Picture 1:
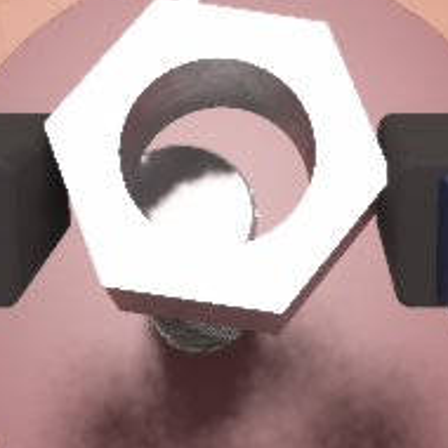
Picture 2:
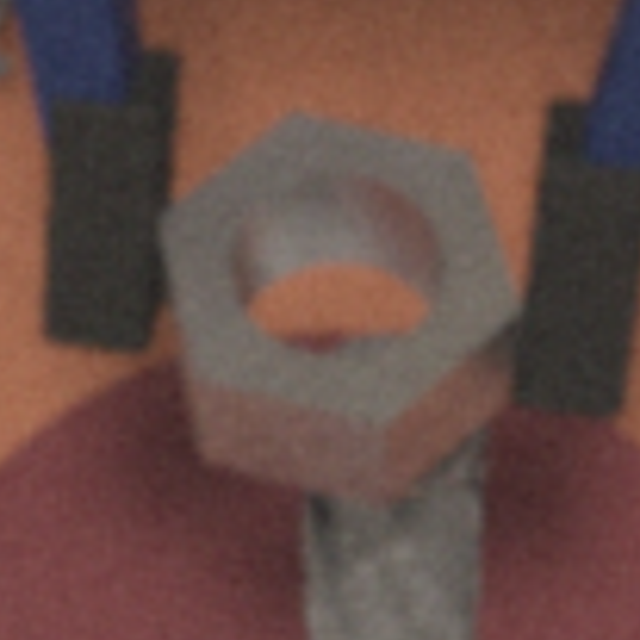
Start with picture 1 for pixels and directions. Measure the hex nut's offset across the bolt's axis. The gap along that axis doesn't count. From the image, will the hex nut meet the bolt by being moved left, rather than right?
Yes
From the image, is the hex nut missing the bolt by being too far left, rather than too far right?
No
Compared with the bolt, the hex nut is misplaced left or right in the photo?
Right
